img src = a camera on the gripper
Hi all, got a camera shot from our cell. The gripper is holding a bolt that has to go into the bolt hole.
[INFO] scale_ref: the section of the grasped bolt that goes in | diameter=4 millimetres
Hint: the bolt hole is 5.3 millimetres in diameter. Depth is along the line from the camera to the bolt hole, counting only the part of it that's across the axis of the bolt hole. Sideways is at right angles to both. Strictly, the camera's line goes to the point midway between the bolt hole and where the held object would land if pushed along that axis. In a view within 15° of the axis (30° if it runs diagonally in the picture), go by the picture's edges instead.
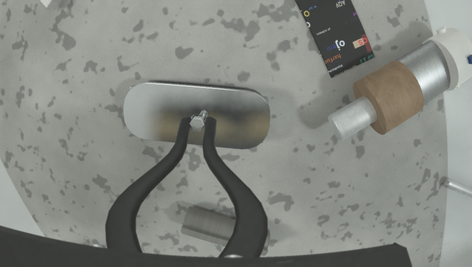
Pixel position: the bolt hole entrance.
(196, 119)
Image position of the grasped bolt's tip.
(204, 113)
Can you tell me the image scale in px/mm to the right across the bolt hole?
1.9
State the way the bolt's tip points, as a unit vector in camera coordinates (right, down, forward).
[0.03, -0.29, 0.96]
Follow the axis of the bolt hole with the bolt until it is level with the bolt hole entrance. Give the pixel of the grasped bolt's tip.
(204, 113)
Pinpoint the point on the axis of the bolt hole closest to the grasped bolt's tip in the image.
(196, 119)
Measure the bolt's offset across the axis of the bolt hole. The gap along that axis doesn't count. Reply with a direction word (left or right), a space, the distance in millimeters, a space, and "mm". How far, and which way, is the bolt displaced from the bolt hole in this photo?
right 2.0 mm
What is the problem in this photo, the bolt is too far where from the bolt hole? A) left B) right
B
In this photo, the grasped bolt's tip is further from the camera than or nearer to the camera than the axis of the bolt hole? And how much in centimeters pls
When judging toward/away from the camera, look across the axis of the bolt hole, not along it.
Nearer, 0.51 cm
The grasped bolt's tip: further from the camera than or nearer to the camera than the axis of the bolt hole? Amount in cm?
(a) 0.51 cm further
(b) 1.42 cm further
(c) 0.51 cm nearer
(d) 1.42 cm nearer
c
